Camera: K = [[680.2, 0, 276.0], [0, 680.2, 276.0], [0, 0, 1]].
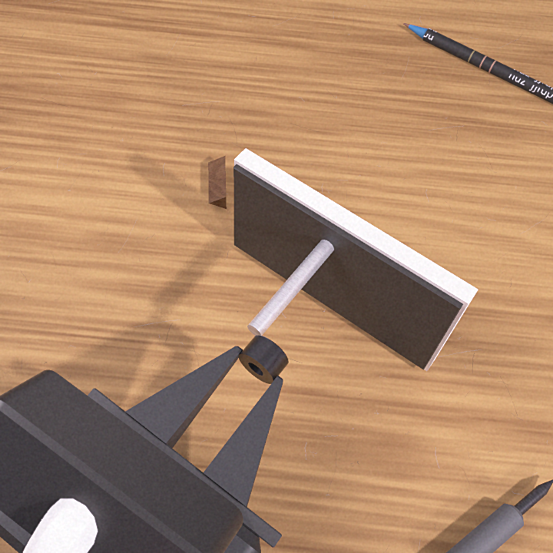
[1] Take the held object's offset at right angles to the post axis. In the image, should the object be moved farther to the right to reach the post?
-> No

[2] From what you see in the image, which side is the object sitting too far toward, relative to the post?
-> The right

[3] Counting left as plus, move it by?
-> 11.0 mm
